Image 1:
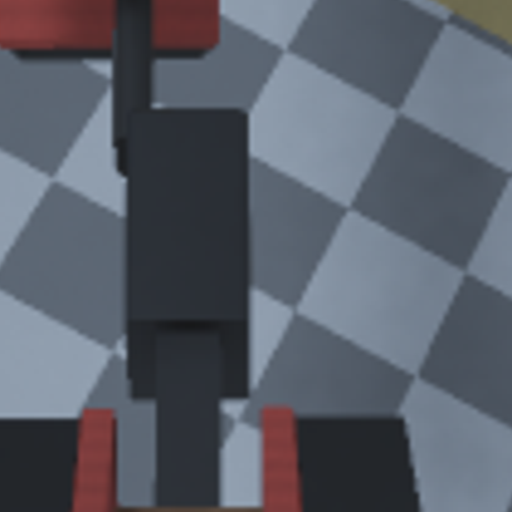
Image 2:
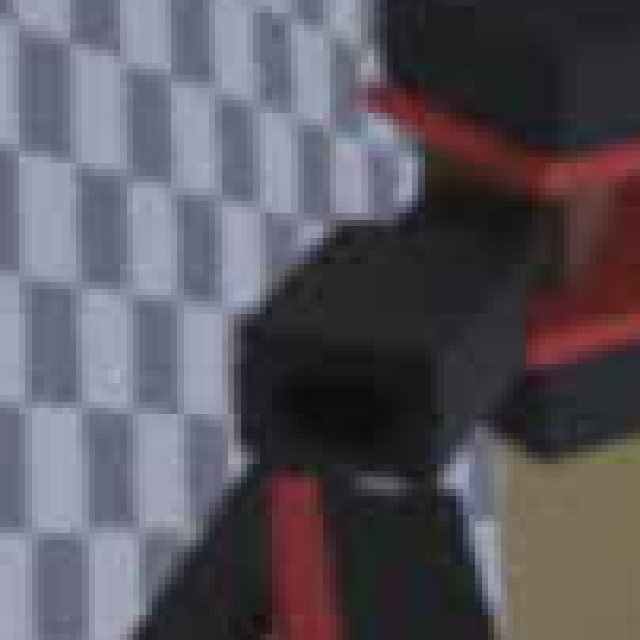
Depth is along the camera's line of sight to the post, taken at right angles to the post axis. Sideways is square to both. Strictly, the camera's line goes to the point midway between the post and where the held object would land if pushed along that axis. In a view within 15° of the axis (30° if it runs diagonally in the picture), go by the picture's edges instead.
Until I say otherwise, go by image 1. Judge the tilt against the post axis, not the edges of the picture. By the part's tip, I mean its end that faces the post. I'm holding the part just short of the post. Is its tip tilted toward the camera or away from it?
Away from the camera.
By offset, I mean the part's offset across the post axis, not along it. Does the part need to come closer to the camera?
No.
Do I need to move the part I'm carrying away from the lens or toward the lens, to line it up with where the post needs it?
I need to move it away from the lens.
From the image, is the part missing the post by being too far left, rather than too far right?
No
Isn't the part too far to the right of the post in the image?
Yes
